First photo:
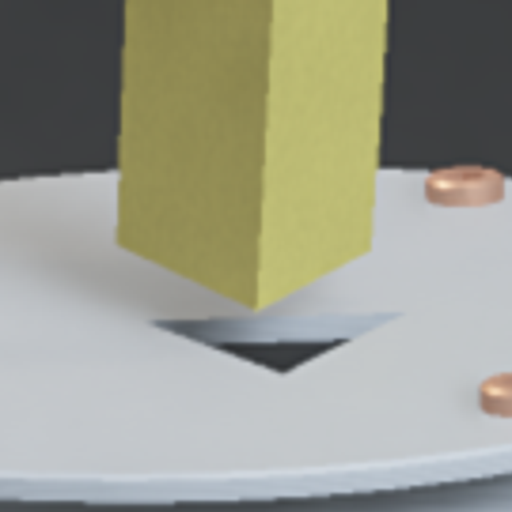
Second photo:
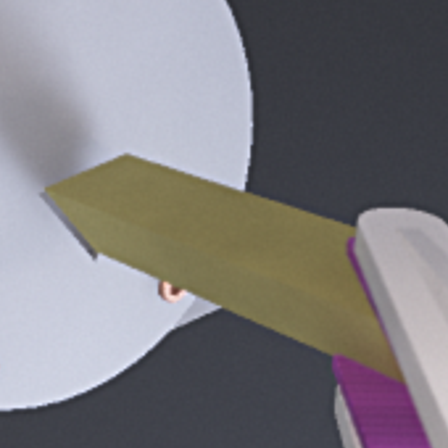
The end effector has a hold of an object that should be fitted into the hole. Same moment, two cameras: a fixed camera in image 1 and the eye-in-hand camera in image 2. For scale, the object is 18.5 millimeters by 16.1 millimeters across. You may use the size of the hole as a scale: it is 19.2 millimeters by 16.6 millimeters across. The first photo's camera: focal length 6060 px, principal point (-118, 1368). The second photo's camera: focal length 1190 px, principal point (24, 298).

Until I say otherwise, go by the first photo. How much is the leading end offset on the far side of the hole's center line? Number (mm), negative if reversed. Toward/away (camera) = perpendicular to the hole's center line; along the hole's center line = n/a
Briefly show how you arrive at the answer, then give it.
The first photo: leading end at (248, 268), hole at (277, 335)
The second photo: leading end at (89, 198), hole at (87, 206)
Let g be the gap along the axis, d the offset away from the first photo's camera, and s the offset to the right in the first photo
s ≈ -2.0 mm
In the first photo it looks 4.8 mm out along the axis: 0.97 g + 0.25 d = 4.8
In the second photo it looks -1.4 mm across the axis (down is positive): -0.83 d - 0.56 s = -1.4
Solving: g = 4.2 mm, d = 3.0 mm
Answer: +3.0
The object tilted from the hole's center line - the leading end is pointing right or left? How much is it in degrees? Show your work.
Leading end at (248, 268)
10 mm back along its center line: (255, 131)
If it were straight, that would be at (245, 130)
The difference has a component of 9.5 px right
At about 14.15 px/mm, that's 9.5 / 14.15 = 0.7 mm
Its tail end leans asin(0.7 / 10) = 4° that way, so its leading end points left
Answer: left, 4°
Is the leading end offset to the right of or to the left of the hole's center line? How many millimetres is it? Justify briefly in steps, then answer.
Leading end at (248, 268), hole at (277, 335)
Gap along the axis ≈ 4.2 mm
Pushed straight in, it lands at (248, 325)
Its miss has a component of 28.0 px left
Scale that way ≈ 14.0 px/mm
Offset = 28.0 / 14.0 = 2.0 mm
Answer: left, 2.0 mm
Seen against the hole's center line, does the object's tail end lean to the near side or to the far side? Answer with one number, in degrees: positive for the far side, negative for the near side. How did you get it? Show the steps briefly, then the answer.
If it were straight, the object would be seen about 76° from end-on
It's seen about 74° from end-on
Its tail end leans 76 - 74 = 2° to the near side, so its leading end points to the far side
Answer: -2
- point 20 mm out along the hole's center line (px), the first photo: (273, 56)
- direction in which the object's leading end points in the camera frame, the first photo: [-0.02, 0.89, 0.45]
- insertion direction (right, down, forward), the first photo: [0.04, 0.91, 0.40]
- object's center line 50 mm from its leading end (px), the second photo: (304, 281)
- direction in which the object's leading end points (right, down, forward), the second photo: [-0.58, -0.30, 0.76]
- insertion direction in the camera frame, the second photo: [-0.52, -0.29, 0.81]
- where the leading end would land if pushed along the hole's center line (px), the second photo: (76, 193)
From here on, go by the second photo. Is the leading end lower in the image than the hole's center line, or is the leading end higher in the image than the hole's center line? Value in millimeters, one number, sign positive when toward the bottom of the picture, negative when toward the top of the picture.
-1.4
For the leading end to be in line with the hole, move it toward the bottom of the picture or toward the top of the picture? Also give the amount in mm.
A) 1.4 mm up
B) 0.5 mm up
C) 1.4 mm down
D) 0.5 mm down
C
